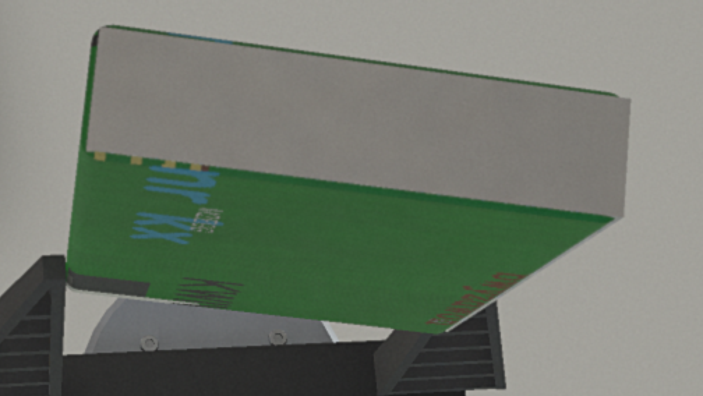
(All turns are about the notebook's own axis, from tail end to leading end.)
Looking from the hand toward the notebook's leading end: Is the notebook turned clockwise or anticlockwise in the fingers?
anticlockwise
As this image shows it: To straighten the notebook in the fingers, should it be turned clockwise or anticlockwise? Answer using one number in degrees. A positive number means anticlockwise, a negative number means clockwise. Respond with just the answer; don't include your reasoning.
9
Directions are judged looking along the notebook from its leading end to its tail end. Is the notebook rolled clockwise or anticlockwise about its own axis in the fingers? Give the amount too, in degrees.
clockwise, 9°
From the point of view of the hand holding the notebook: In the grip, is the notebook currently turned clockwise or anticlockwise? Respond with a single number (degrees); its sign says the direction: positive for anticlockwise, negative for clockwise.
9
